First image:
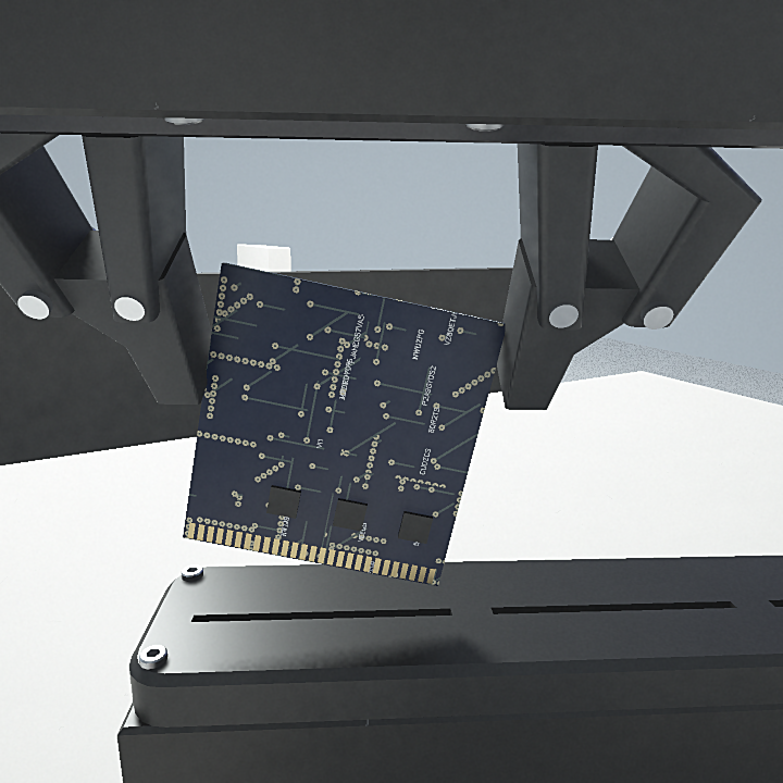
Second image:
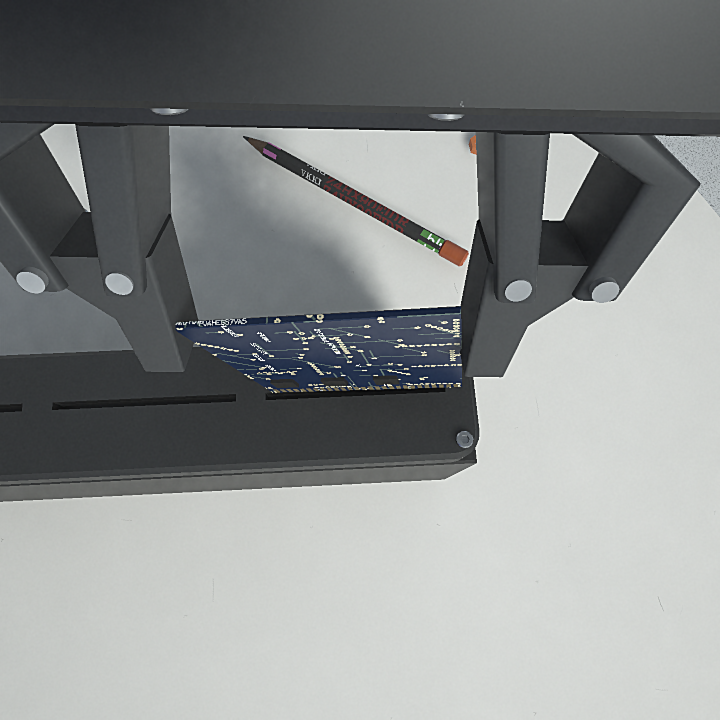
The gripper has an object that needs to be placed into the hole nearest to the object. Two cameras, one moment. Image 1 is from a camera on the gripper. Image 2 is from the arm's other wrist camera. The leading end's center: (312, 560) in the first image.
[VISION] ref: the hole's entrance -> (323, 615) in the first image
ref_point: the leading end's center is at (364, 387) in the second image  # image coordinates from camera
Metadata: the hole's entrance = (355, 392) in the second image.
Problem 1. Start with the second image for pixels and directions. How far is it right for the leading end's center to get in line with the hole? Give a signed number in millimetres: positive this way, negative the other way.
-2.5

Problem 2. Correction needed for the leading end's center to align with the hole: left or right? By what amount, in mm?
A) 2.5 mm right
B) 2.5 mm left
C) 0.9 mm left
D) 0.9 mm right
B

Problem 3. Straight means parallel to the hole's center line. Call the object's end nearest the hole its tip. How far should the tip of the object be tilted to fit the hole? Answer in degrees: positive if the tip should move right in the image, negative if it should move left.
-11°

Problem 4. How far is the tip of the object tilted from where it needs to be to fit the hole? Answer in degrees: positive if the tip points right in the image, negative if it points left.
+11°

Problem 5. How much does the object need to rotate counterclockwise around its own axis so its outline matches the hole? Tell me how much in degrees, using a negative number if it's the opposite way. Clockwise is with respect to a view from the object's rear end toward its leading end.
4

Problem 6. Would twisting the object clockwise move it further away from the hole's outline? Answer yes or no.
Yes

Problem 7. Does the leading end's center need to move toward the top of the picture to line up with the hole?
yes

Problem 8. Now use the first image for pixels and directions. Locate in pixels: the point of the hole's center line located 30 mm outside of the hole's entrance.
(322, 489)

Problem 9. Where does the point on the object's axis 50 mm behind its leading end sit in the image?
(357, 336)

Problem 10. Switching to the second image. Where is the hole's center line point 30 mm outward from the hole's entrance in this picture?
(356, 365)

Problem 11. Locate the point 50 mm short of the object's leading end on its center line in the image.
(321, 332)

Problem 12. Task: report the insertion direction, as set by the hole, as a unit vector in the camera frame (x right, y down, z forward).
[-0.01, 0.29, 0.96]

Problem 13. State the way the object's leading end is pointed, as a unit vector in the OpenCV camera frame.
[0.18, 0.27, 0.95]

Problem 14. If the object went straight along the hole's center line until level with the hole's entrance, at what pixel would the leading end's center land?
(363, 397)

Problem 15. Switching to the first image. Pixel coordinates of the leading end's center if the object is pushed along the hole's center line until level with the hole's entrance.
(313, 610)
